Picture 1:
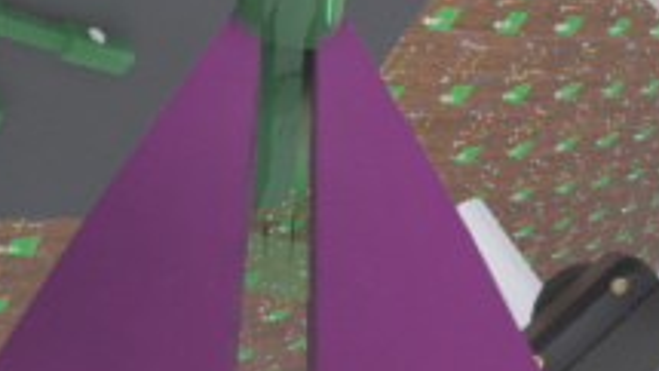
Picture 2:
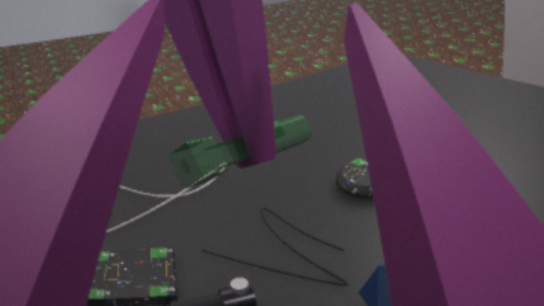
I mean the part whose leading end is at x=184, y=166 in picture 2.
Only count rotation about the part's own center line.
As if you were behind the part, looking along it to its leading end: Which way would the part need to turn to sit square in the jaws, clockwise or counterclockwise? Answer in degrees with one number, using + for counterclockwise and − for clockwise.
11
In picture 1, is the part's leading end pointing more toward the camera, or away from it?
away
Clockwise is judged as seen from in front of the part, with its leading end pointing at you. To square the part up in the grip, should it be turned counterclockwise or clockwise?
clockwise
